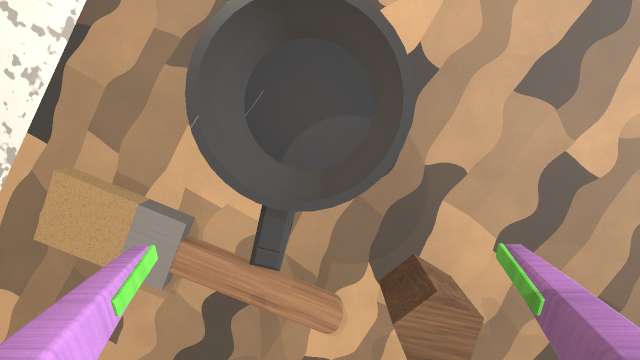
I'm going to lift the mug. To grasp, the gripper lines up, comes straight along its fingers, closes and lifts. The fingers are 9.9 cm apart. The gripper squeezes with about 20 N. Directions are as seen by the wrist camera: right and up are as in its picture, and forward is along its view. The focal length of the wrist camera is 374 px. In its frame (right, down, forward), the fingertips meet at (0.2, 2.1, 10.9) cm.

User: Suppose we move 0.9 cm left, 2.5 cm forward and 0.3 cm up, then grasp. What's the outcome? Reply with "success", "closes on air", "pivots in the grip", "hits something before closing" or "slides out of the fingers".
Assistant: closes on air

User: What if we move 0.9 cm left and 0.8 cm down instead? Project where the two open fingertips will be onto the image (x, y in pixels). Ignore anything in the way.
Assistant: (125, 279) and (465, 278)

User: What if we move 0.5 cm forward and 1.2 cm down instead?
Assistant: (164, 288) and (488, 287)

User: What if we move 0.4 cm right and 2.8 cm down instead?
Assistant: (169, 347) and (509, 346)
